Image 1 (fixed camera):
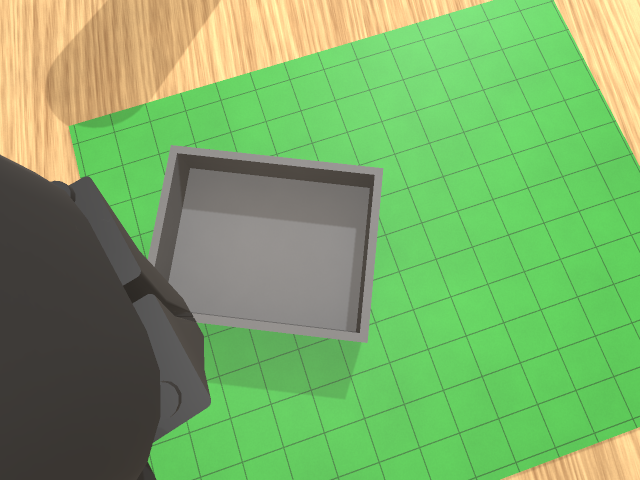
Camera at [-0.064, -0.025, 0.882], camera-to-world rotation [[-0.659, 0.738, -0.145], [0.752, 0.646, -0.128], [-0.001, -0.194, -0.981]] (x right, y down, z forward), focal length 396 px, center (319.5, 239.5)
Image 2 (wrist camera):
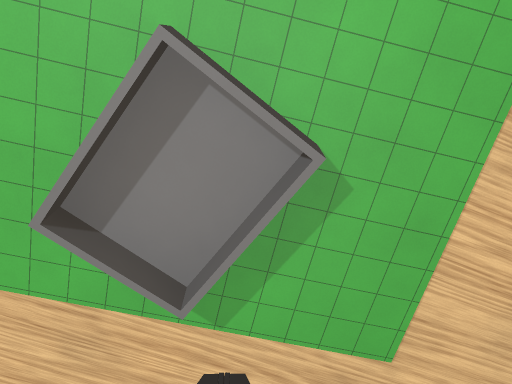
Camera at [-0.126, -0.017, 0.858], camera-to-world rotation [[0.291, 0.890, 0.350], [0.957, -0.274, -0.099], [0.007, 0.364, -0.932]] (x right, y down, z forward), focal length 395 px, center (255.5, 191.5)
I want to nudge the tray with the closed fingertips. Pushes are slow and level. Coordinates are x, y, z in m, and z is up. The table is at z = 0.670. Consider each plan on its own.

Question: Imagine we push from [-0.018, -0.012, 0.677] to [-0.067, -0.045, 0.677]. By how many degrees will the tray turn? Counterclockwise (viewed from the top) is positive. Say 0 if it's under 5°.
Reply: 18

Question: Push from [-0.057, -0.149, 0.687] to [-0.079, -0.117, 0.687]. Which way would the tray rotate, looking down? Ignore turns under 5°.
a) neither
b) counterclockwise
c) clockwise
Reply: c

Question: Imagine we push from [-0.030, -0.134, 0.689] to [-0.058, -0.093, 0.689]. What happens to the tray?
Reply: It slides along with almost no turn.

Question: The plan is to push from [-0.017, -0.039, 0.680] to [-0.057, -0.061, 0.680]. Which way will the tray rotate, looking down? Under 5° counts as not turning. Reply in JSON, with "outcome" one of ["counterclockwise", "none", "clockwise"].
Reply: {"outcome": "none"}

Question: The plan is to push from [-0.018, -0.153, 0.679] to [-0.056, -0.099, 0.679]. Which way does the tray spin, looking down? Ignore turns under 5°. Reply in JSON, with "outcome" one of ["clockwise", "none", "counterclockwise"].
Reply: {"outcome": "none"}

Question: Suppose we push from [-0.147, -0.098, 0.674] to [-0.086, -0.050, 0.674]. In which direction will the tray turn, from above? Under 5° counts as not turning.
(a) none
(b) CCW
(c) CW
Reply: c

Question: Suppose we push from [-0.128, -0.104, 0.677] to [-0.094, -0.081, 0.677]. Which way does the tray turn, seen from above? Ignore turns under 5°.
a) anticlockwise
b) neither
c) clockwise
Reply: b

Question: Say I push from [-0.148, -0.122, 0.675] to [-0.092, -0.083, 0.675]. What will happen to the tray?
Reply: It slides along with almost no turn.

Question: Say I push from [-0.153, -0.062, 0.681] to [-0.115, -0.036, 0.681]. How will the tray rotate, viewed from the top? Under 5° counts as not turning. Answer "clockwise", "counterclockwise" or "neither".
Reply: clockwise

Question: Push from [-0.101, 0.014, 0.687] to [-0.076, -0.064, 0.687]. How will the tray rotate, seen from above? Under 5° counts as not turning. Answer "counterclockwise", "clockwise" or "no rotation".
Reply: no rotation

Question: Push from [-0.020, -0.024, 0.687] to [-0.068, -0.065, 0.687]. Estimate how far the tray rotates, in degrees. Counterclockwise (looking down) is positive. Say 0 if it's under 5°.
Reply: 0
